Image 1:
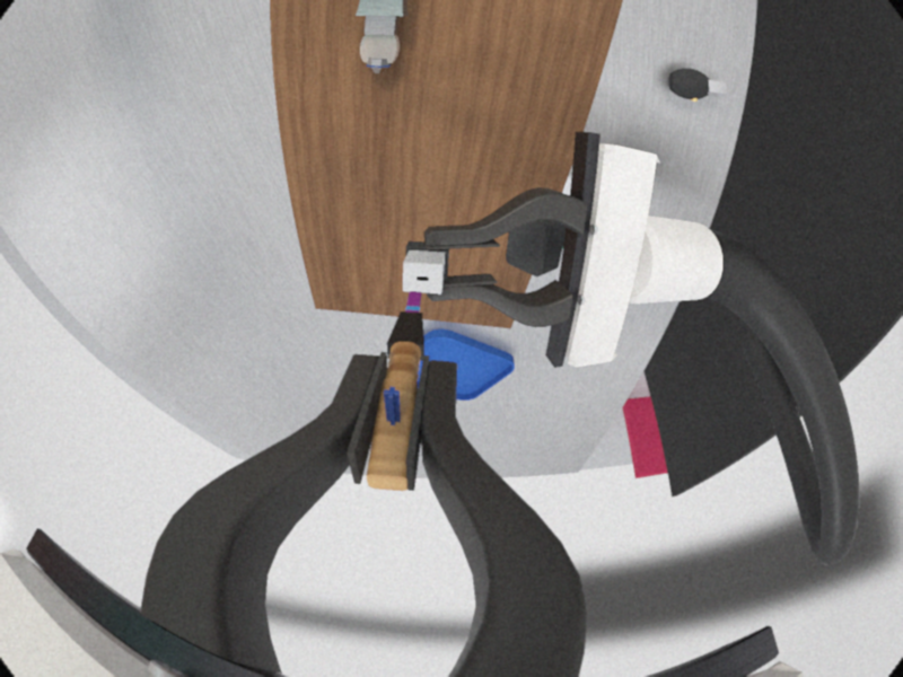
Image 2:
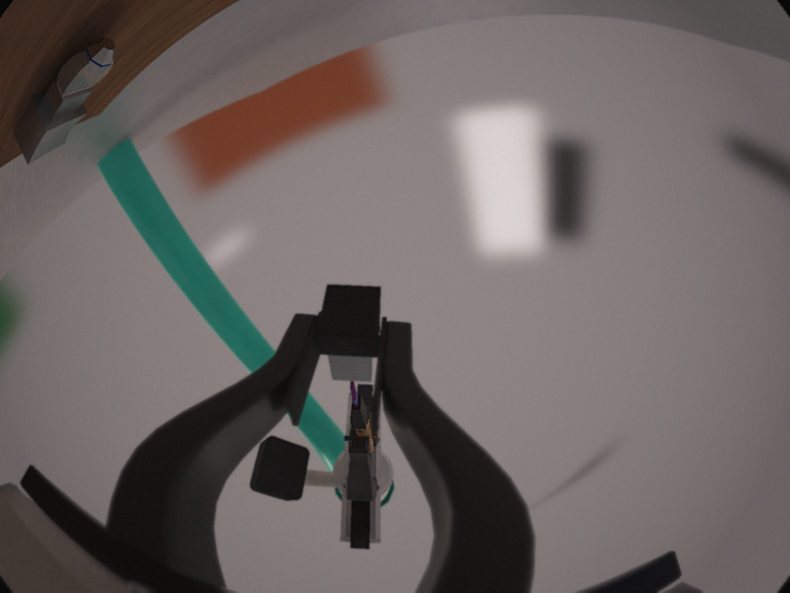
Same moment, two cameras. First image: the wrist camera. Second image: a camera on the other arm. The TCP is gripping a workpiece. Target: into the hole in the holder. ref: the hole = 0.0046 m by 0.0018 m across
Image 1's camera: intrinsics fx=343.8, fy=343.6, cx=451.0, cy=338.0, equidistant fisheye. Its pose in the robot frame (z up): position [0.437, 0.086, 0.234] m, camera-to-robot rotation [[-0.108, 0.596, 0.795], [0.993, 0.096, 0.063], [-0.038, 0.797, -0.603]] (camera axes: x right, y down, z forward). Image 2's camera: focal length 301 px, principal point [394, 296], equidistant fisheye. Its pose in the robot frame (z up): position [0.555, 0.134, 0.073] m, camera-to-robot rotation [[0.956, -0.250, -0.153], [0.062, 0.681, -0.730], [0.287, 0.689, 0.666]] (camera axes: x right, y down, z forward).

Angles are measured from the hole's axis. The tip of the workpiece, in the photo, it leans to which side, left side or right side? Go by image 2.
left
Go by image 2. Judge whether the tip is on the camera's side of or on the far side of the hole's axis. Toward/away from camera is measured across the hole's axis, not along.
far side
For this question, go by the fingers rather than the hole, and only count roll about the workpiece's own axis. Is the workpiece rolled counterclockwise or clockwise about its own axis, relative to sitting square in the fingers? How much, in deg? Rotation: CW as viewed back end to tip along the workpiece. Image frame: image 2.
0 degrees
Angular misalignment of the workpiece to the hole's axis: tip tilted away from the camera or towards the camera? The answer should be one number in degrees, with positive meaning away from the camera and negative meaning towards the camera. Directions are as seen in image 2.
+3
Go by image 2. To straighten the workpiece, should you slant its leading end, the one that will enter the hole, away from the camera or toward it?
toward
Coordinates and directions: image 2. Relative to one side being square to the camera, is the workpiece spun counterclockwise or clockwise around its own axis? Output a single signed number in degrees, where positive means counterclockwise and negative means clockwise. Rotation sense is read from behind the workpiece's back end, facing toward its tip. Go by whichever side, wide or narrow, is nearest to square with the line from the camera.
+16
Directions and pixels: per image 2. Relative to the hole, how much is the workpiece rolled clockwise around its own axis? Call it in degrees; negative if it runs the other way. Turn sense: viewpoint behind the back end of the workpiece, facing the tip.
0
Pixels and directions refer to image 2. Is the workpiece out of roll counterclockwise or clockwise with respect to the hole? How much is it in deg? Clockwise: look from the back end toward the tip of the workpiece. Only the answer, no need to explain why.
0 degrees
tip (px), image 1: [415, 292]
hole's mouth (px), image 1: [422, 278]
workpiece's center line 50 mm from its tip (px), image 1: [396, 411]
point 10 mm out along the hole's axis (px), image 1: [419, 289]
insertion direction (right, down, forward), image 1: [0.03, -0.53, 0.85]
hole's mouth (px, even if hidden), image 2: [353, 361]
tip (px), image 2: [351, 383]
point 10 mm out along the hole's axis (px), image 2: [354, 377]
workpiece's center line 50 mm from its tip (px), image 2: [364, 435]
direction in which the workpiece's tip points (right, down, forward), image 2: [-0.01, -0.74, -0.67]
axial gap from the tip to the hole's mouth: 1.6 cm
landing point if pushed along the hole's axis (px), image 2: [349, 359]
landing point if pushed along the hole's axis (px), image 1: [420, 275]
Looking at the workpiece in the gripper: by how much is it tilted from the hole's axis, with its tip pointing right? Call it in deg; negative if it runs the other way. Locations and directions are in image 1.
-4
